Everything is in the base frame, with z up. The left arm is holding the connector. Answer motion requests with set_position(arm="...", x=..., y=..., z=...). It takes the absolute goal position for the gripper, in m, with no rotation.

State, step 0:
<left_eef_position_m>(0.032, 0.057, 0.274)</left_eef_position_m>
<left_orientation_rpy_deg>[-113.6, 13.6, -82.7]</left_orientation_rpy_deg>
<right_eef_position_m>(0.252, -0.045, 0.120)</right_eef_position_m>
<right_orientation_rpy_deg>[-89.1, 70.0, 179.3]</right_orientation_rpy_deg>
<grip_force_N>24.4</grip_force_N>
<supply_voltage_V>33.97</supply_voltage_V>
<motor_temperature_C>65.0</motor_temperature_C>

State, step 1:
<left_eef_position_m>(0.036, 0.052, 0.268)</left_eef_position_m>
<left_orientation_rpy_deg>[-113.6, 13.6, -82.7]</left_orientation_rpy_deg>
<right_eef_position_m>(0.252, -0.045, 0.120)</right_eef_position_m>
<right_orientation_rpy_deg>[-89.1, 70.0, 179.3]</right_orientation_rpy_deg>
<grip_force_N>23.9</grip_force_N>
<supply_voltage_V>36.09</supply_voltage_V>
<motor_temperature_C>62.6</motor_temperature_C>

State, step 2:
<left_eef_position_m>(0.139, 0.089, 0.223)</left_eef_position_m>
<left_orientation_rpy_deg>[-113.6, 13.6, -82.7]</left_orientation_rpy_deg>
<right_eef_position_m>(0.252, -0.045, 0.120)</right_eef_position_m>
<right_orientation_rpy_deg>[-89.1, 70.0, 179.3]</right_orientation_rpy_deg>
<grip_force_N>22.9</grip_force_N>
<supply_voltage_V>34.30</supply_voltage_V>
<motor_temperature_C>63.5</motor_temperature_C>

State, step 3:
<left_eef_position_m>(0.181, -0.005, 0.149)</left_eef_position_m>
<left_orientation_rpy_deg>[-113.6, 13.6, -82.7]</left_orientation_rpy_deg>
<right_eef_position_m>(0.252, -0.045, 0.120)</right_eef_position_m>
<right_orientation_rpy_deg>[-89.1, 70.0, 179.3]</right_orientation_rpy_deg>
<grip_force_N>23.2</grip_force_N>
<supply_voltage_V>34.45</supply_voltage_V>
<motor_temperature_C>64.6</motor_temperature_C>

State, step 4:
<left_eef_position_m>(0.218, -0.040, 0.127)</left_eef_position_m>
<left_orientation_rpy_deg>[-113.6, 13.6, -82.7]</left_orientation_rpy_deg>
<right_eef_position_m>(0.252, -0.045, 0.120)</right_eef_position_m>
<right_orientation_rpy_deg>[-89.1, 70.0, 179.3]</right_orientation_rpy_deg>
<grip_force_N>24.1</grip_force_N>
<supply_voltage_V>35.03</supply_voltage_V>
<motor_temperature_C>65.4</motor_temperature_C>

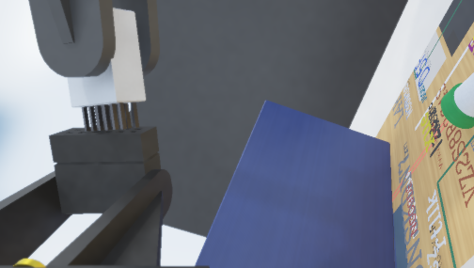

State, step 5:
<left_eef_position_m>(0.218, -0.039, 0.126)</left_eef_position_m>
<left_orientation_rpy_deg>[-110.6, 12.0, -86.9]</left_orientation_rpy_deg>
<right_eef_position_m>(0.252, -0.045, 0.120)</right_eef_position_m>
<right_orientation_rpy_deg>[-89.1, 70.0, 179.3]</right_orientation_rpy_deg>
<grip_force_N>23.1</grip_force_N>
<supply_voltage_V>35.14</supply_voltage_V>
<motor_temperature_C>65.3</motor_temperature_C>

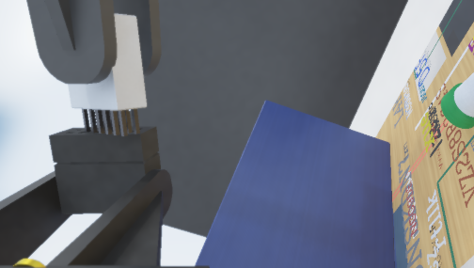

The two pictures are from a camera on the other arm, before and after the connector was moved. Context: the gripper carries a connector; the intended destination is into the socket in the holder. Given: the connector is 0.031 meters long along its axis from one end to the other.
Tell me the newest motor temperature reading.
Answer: 65.3 C

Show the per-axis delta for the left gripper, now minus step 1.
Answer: (0.182, -0.091, -0.142)
